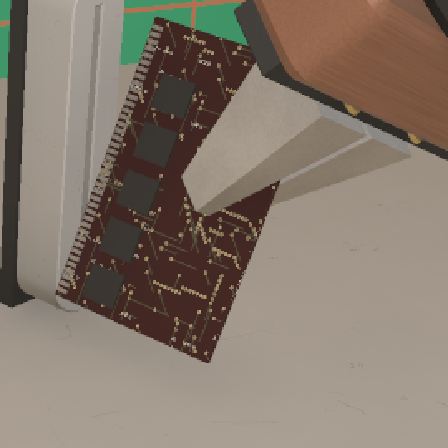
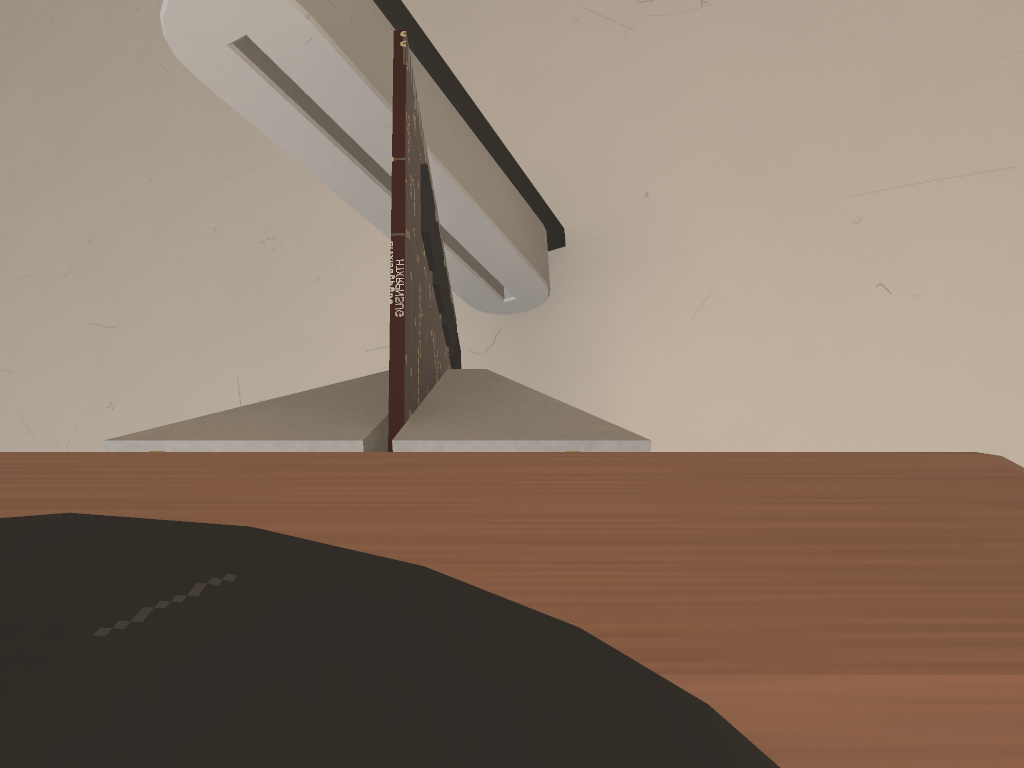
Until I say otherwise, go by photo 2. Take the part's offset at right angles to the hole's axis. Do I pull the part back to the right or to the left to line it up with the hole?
left
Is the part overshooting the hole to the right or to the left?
right
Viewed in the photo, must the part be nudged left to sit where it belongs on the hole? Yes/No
Yes
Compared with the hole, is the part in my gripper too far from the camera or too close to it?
It's too close to the camera.
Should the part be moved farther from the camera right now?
Yes
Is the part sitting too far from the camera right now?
No
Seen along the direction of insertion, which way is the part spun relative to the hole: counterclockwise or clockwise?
It's spun clockwise.
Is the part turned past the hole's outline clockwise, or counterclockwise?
clockwise
